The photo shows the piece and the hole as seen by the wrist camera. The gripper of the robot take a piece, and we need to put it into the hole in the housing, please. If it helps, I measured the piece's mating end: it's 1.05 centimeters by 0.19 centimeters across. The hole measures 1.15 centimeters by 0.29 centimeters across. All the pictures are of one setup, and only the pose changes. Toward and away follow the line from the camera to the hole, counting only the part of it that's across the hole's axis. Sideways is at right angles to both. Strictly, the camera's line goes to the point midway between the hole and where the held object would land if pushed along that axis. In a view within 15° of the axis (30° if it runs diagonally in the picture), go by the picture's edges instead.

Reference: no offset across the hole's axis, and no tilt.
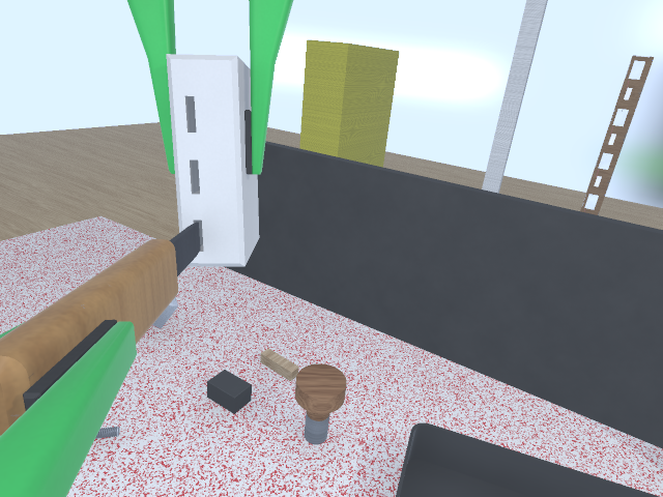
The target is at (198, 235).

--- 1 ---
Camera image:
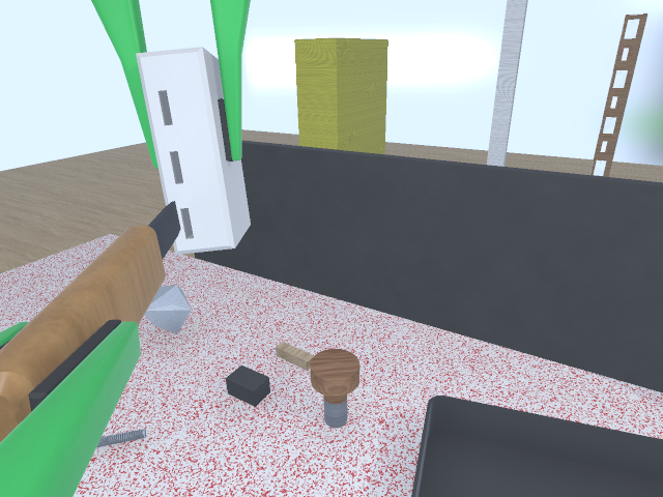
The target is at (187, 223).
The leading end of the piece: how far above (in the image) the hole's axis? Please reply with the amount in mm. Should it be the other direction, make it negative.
5

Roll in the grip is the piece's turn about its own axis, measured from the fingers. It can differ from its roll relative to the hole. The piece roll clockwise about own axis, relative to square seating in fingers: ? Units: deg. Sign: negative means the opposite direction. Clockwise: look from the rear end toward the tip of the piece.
-5.7

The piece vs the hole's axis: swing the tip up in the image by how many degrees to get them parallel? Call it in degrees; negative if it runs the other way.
-5.4

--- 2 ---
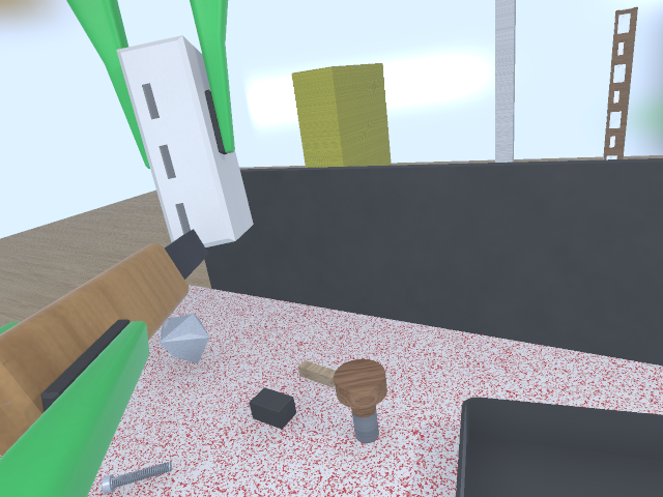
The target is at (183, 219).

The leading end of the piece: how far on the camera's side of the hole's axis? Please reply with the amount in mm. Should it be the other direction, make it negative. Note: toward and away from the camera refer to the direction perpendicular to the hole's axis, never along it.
2

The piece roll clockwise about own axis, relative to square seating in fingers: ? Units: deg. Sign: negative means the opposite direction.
-28.8

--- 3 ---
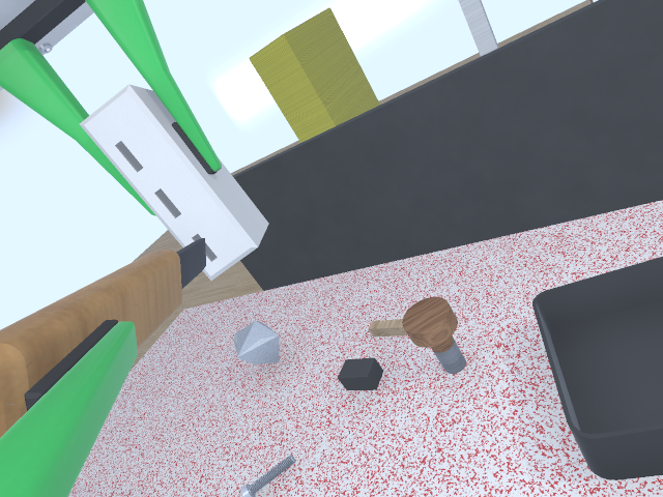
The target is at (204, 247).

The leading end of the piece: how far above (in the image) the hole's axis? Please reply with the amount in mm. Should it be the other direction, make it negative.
1

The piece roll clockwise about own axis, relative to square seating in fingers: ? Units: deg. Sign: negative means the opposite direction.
0.0

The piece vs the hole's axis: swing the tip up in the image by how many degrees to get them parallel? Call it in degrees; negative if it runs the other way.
4.0

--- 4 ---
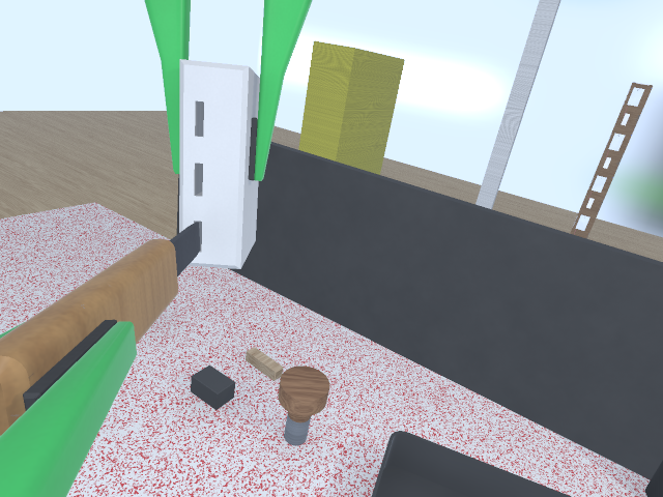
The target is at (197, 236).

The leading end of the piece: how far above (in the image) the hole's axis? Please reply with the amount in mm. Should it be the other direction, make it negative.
1

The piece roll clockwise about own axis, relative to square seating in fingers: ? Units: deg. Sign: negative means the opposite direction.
0.0

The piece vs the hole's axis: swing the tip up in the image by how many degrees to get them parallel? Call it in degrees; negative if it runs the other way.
0.0

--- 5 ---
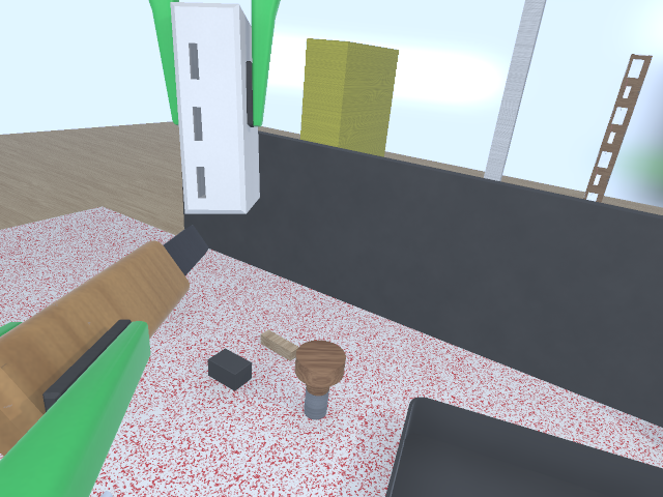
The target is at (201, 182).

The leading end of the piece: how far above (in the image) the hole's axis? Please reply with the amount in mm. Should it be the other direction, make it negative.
-18

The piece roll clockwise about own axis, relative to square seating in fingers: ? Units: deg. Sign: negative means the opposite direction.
-31.3

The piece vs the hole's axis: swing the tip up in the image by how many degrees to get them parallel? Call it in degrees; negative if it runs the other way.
0.0

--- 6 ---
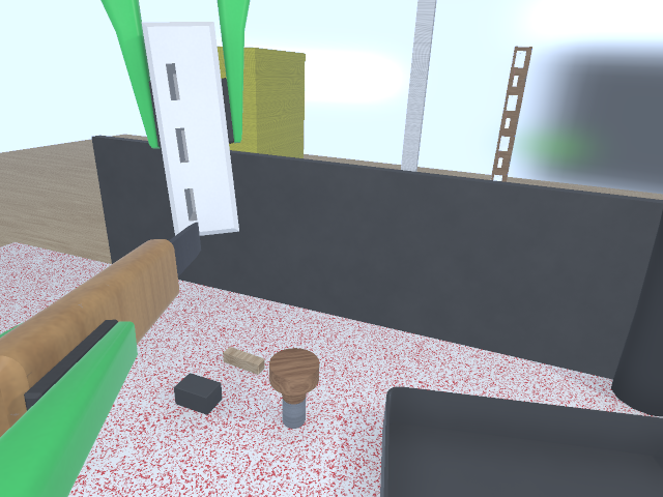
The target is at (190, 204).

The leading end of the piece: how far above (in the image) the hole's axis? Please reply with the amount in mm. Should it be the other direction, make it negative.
-11

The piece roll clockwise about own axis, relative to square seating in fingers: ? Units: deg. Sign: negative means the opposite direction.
-2.7

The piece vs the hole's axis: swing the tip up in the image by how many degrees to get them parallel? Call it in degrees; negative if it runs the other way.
-1.3

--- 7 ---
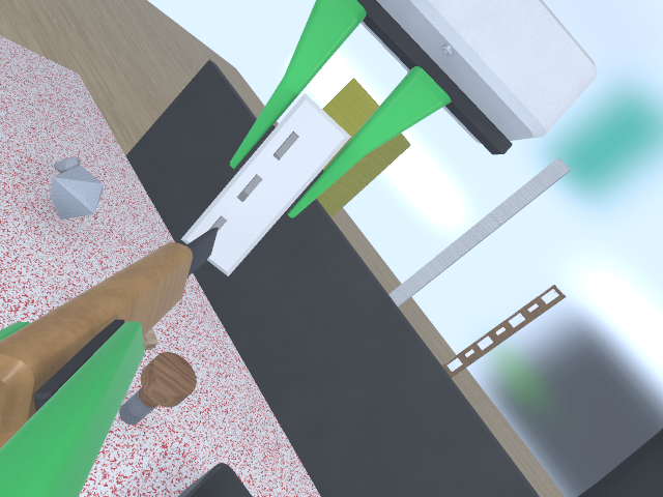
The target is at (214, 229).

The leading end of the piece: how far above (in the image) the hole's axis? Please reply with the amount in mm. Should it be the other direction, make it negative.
-2

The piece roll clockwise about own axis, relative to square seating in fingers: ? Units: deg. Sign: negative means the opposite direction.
17.4

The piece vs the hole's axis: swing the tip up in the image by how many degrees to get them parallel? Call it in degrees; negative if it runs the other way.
0.3
